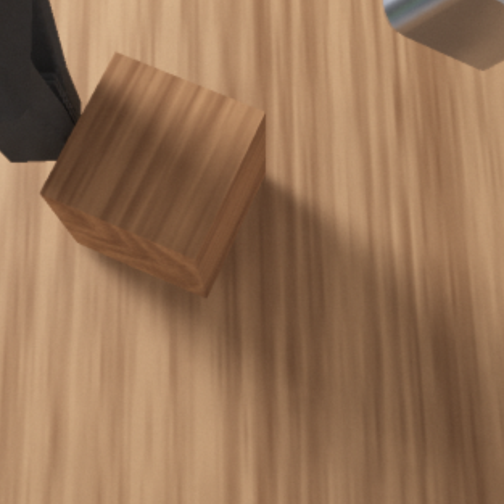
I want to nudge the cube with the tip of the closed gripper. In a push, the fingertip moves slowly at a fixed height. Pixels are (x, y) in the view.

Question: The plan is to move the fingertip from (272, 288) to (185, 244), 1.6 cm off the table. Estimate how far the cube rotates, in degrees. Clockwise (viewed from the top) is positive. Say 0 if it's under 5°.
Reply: 16
